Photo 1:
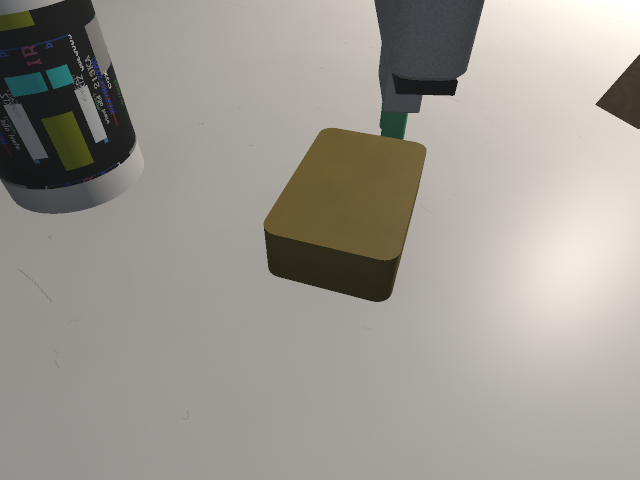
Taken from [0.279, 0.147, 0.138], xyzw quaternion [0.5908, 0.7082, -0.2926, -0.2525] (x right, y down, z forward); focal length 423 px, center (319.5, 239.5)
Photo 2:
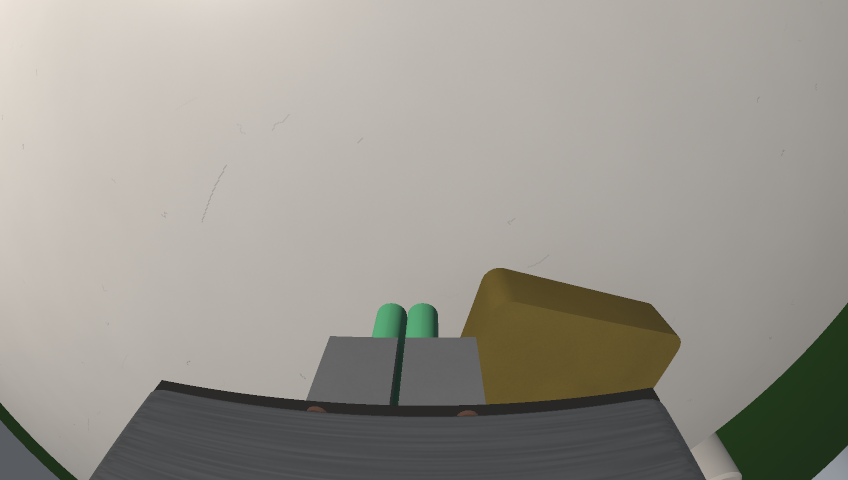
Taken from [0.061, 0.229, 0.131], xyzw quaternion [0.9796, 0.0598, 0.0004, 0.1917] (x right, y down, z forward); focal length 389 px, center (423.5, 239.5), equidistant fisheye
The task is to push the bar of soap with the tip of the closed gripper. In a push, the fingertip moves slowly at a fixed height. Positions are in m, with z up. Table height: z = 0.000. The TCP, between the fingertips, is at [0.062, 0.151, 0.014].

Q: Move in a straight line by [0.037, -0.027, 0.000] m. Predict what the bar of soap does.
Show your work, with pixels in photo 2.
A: The push goes from [407, 317] to [492, 380].
In photo 2, it goes mostly right.
The center of mass is at [565, 358].
The push's line passes below the center of mass.
Pushing right, below the center of mass, turns it counterclockwise.
Answer: It slides, and turns counterclockwise by about 20° (seen from above).
